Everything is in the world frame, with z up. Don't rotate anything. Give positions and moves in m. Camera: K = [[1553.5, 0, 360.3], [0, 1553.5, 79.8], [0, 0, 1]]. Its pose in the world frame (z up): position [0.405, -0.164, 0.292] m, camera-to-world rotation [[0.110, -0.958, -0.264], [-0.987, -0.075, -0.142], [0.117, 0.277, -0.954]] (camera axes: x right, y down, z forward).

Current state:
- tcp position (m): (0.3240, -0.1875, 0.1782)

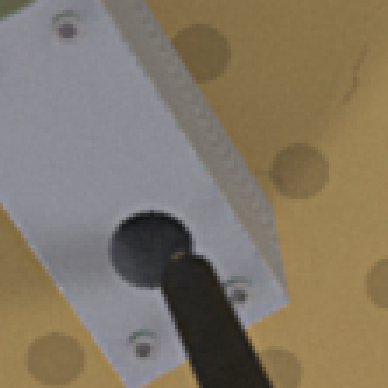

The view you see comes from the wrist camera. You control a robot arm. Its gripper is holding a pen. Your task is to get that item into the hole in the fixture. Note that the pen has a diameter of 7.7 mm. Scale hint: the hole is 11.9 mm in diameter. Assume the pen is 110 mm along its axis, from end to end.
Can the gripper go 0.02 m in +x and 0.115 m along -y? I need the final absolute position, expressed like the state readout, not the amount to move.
(0.3440, -0.3025, 0.1782)
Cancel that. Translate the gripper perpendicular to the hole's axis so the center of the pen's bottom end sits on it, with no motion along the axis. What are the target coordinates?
(0.3236, -0.1840, 0.1782)
